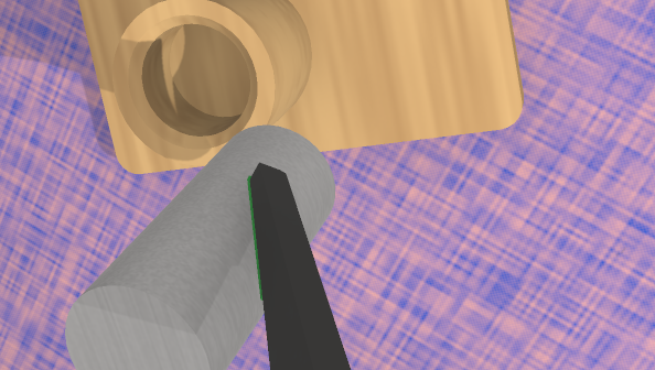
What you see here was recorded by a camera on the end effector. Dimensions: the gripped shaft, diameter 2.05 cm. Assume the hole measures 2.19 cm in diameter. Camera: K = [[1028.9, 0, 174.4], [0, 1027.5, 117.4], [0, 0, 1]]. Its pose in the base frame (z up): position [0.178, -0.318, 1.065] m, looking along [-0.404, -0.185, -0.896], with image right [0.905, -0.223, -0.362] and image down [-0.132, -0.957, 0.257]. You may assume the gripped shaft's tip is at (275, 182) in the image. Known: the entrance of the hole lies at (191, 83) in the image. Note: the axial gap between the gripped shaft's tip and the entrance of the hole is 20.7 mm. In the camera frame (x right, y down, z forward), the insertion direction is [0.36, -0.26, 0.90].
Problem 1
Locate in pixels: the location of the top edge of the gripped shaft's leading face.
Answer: (274, 125)
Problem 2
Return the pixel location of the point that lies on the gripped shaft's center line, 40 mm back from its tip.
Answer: (170, 313)
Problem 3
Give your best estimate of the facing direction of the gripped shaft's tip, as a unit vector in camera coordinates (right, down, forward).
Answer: [0.43, -0.39, 0.82]
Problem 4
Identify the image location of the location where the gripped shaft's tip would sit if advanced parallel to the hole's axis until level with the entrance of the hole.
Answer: (306, 146)
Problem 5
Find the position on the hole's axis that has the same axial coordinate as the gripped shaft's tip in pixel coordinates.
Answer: (148, 111)
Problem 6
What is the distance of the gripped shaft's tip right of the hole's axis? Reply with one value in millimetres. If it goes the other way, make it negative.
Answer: 22.5
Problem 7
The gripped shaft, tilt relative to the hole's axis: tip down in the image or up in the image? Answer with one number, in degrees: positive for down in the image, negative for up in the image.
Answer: -8
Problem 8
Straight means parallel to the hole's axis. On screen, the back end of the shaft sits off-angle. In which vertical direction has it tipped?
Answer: Down
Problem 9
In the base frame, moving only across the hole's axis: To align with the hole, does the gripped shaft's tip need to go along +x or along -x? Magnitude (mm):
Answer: -x, 19.5 mm
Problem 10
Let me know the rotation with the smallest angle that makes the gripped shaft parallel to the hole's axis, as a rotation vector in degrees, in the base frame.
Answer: [-7, 6, 0]
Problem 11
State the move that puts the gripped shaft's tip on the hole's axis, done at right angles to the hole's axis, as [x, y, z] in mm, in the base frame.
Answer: [-19.5, 14.9, 0.0]
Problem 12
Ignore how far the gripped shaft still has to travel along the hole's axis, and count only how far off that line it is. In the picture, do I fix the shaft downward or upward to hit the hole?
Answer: Fix it upward in the picture.
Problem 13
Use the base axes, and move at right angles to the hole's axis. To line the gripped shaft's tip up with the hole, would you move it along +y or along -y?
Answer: +y
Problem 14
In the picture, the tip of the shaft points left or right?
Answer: right
